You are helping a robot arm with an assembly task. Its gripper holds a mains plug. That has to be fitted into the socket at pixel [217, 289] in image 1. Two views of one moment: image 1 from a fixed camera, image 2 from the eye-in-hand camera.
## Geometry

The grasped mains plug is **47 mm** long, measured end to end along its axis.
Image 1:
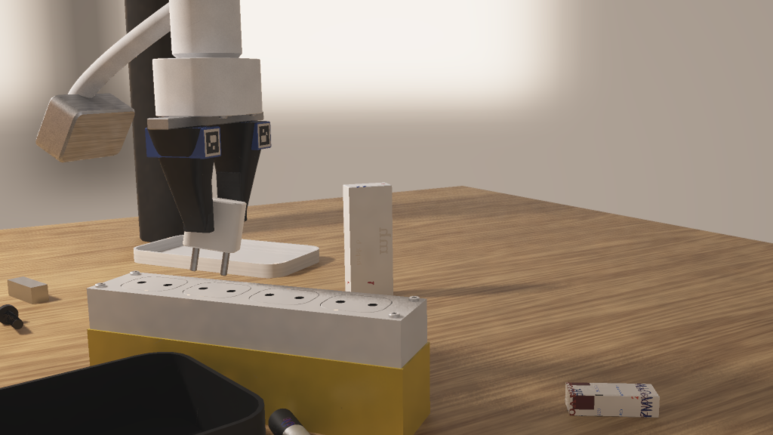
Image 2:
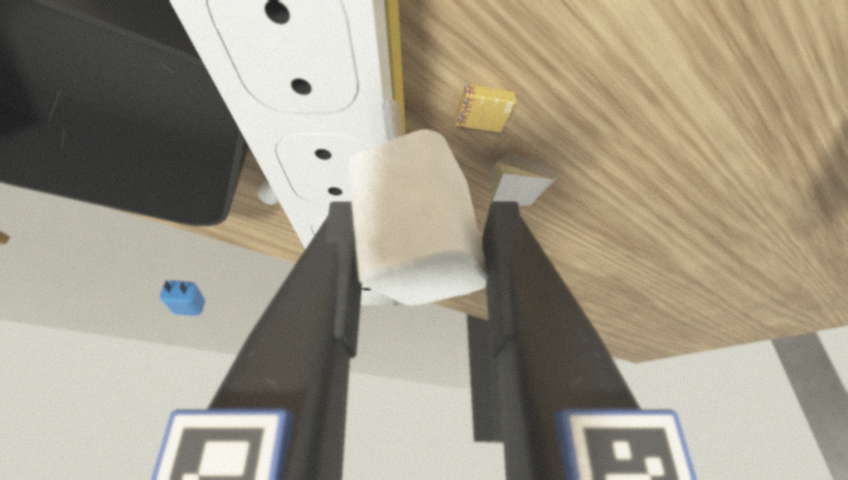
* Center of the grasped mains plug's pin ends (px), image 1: (208, 273)
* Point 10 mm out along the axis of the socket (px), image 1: (216, 273)
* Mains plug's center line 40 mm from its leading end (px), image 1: (217, 209)
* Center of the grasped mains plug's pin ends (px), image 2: (403, 125)
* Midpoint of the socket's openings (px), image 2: (329, 174)
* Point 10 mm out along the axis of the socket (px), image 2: (325, 198)
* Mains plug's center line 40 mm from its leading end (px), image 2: (426, 258)
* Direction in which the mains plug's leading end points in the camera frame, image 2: [-0.16, -0.91, 0.39]
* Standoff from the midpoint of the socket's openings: 2.0 mm
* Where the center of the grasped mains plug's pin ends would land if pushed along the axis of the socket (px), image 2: (403, 120)
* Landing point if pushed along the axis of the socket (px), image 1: (208, 276)

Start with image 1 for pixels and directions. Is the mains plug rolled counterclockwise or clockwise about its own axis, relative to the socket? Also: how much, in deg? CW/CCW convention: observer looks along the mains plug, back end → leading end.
Counterclockwise, 20.4°

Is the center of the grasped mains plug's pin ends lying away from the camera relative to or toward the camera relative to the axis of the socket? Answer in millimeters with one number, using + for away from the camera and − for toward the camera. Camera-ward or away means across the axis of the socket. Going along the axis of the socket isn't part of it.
34.5

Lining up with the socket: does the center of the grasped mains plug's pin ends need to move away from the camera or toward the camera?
Toward

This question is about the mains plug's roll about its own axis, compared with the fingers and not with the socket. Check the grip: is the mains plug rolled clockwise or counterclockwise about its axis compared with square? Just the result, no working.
Counterclockwise

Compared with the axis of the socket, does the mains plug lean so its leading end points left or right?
Left

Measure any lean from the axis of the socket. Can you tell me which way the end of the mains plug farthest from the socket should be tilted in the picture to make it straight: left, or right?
Left

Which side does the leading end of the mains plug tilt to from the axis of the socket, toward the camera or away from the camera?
Toward

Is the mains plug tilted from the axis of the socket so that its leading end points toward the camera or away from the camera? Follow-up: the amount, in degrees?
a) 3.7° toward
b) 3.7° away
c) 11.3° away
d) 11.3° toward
a

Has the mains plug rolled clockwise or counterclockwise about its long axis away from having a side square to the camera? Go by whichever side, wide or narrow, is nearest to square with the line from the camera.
Clockwise
